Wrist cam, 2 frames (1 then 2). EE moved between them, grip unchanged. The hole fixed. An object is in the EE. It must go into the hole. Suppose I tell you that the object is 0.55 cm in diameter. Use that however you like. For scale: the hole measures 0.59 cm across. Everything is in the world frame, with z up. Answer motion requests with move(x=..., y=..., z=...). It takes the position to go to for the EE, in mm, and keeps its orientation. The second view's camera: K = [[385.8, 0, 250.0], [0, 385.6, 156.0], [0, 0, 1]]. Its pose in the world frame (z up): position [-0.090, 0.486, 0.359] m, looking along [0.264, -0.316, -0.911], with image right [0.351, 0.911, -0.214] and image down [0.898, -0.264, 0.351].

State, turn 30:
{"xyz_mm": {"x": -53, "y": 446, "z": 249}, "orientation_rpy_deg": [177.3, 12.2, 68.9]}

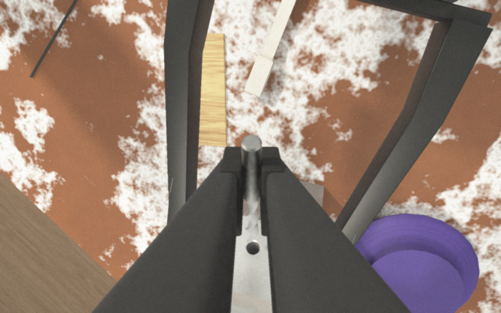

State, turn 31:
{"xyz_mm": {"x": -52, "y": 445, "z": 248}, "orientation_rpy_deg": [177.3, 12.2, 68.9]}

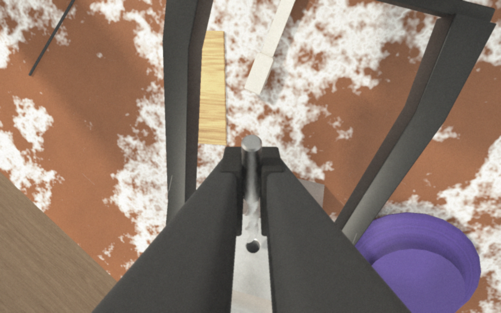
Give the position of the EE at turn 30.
{"x": -53, "y": 446, "z": 249}
